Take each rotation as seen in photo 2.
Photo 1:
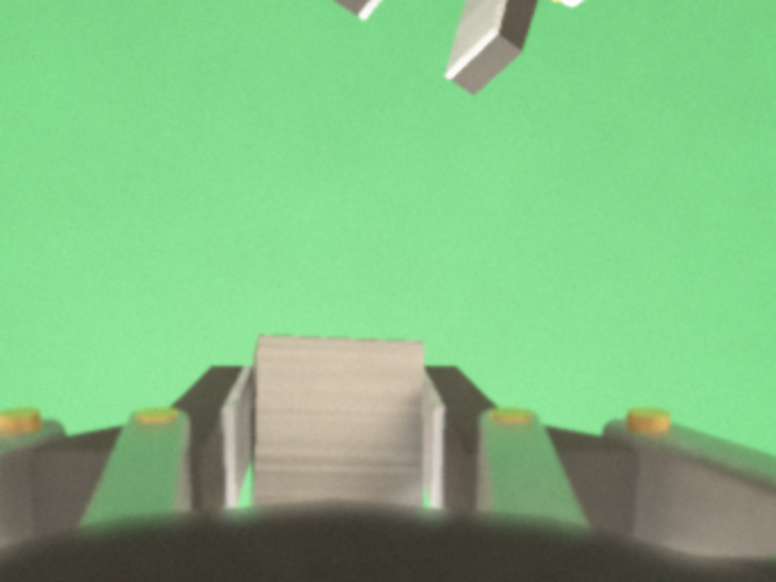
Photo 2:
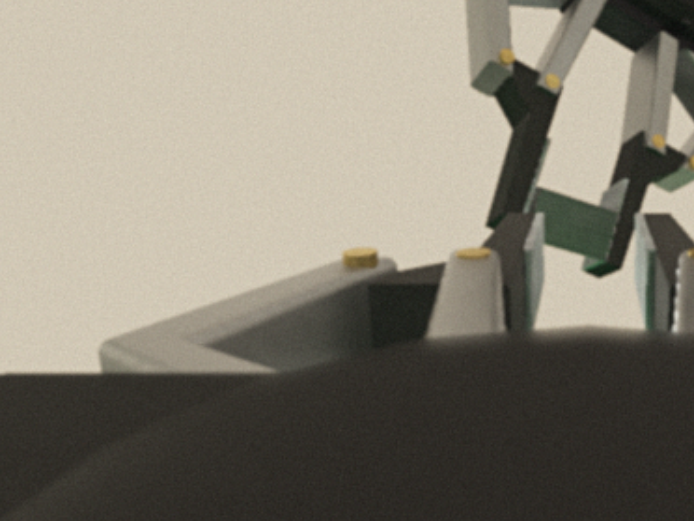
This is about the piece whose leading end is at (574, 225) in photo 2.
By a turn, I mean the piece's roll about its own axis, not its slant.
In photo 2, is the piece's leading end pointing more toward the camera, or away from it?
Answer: toward
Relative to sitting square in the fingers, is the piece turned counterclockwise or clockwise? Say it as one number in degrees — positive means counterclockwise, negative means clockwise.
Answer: +8
